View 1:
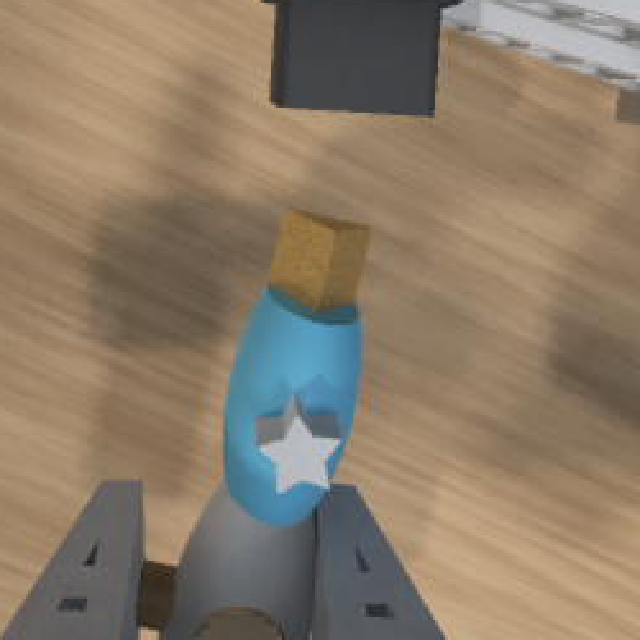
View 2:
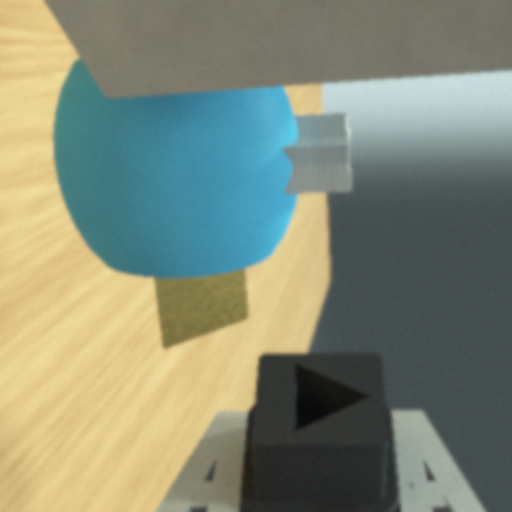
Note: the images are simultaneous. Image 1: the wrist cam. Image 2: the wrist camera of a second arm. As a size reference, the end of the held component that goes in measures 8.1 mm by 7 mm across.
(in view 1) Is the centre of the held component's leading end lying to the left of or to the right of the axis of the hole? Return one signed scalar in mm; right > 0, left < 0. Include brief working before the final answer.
Tip at (331,222), hole at (345,108)
Gap along the axis ≈ 10.5 mm
Pushed straight in, it lands at (339,103)
Its miss has a component of 6.6 px left
Scale that way ≈ 12.25 px/mm
Offset = 6.6 / 12.25 = 0.5 mm
=> -0.5

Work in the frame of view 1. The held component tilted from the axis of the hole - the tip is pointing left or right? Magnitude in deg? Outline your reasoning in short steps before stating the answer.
Tip at (331,222)
30 mm back along its center line: (255,542)
If it were straight, that would be at (308,556)
The difference has a component of 53.9 px left
At about 11.19 px/mm, that's 53.9 / 11.19 = 4.8 mm
Its tail end leans asin(4.8 / 30) = 9° that way, so its tip points right
=> Right, 9 deg

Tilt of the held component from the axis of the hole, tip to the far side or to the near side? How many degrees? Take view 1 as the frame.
Near side, 1 deg

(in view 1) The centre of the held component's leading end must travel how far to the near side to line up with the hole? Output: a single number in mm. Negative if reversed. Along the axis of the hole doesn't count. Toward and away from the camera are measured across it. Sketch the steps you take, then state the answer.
View 1: tip at (331,222), hole at (345,108)
View 2: tip at (196,321), hole at (319,396)
Let g be the gap along the axis, d the offset away from view 1's camera, and s the offset to the right in view 1
s ≈ -0.5 mm
In view 1 it looks 10.1 mm out along the axis: 1.0 g - 0.04 d = 10.1
In view 2 it looks -11.0 mm across the axis (right is positive): -0.99 d + 0.13 s = -11.0
Solving: g = 10.5 mm, d = 11.0 mm
=> 11.0
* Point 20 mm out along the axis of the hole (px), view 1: (327,366)
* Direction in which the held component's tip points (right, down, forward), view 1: [0.22, -0.97, -0.07]
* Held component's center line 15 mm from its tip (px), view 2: (179,168)
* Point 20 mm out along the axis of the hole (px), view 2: (319,230)
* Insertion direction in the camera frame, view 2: [0.00, 0.86, 0.51]
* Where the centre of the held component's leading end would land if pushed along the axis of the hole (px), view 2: (204,403)

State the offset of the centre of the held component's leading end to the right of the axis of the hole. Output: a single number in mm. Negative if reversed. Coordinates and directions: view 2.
-11.0

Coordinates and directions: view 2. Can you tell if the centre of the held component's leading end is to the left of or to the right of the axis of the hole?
Left
